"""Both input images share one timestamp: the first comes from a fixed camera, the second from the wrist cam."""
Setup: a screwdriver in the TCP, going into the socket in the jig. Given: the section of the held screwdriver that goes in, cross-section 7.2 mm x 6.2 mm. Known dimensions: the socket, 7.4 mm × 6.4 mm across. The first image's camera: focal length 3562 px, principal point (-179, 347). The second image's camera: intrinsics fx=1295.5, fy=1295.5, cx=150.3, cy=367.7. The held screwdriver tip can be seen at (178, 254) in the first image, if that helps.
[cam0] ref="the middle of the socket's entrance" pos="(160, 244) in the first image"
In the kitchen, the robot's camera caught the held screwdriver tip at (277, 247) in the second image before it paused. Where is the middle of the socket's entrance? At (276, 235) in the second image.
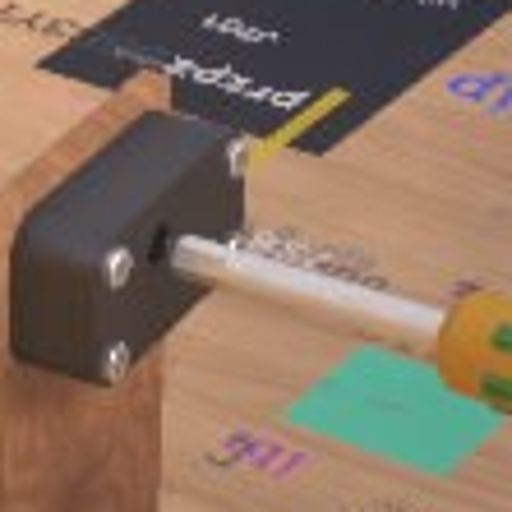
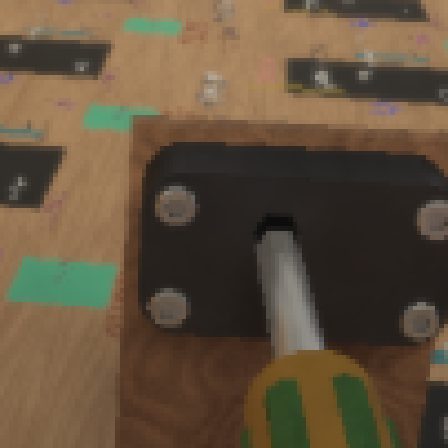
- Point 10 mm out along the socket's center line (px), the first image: (213, 260)
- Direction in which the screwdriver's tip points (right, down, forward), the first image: [-0.84, -0.28, 0.47]
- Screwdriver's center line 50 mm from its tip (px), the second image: (309, 401)
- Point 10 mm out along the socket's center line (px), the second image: (282, 258)
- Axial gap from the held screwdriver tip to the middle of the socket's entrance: 4 mm
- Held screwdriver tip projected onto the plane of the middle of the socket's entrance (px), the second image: (275, 239)
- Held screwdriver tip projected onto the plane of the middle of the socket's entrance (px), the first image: (159, 248)
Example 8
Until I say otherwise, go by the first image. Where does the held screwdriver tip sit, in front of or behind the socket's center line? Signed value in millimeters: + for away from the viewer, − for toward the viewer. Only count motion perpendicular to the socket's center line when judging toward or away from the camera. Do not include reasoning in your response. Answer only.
0
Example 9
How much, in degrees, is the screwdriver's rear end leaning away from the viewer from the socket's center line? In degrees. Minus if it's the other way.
0
